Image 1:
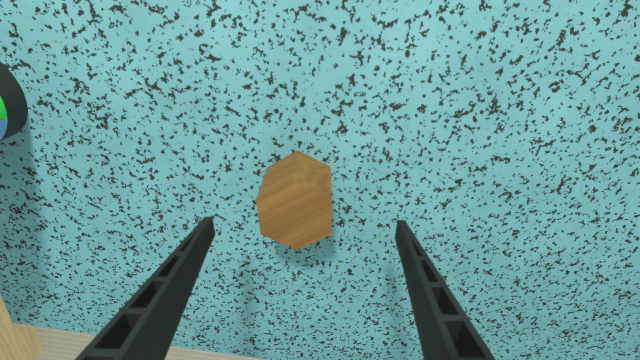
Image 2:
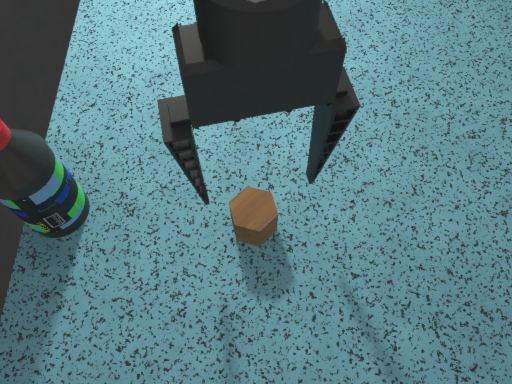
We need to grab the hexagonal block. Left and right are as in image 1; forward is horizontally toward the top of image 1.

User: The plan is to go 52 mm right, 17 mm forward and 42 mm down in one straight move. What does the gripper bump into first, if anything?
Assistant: The hexagonal block
